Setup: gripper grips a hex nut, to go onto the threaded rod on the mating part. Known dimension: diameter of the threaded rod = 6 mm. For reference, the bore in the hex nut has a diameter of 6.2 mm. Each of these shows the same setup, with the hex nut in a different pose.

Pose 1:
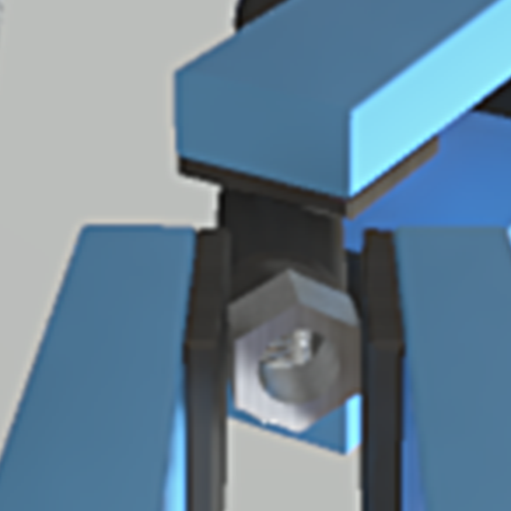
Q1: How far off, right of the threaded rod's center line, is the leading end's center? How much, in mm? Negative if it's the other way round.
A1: 1

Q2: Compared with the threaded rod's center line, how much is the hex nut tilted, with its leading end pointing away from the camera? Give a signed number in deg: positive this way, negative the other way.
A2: -2.6

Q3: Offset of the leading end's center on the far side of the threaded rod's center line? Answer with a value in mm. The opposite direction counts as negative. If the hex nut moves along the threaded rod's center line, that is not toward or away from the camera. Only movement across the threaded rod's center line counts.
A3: -10

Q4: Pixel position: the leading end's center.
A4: (287, 332)

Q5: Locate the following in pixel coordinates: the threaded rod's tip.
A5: (275, 392)

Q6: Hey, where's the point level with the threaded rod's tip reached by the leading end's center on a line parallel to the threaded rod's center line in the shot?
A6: (287, 277)

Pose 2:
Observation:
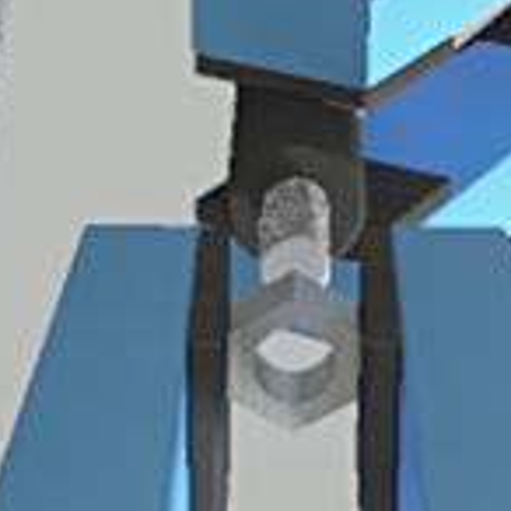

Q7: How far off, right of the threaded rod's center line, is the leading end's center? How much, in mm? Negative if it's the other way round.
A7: 0

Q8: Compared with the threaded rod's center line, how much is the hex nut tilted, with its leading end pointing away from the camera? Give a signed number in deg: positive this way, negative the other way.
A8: 0.0

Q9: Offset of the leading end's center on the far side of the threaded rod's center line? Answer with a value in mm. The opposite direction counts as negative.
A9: 0

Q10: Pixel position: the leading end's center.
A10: (294, 333)

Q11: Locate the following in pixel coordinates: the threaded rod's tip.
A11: (294, 269)

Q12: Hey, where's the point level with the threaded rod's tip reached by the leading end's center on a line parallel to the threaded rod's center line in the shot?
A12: (294, 269)

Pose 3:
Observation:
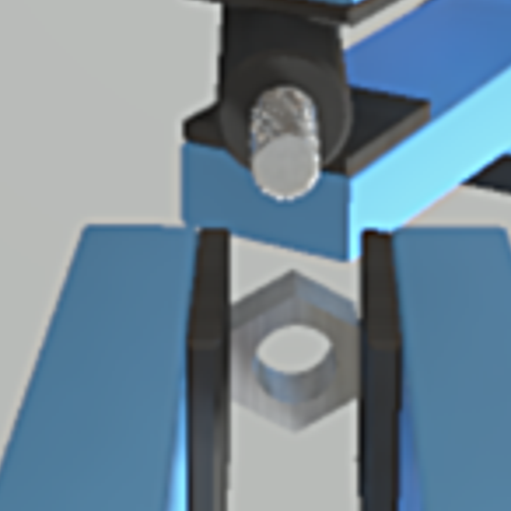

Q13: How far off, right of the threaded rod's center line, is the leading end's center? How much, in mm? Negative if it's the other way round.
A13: 0

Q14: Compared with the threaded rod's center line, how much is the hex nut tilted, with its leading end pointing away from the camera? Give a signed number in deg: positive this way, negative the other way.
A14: 1.3

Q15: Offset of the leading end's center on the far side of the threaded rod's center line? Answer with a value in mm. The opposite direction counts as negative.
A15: 6

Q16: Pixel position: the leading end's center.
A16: (292, 335)

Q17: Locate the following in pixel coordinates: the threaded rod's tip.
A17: (285, 167)

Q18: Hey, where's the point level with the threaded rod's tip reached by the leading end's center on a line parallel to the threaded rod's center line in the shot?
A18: (288, 236)

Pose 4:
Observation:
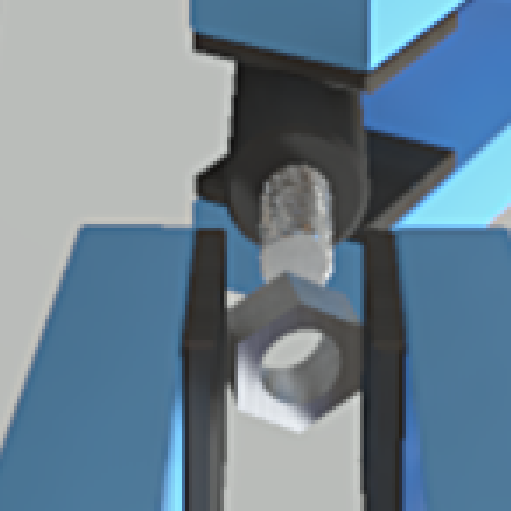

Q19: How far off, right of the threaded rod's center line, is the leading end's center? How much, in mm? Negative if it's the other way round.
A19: -1

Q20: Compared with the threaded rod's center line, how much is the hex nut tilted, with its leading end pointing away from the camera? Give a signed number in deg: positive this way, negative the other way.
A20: -0.4

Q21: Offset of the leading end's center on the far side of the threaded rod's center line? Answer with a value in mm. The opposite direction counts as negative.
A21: 1

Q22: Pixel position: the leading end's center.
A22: (284, 332)

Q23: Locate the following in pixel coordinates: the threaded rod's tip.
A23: (296, 265)

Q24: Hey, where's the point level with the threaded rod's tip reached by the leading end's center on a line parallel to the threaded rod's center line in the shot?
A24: (285, 276)
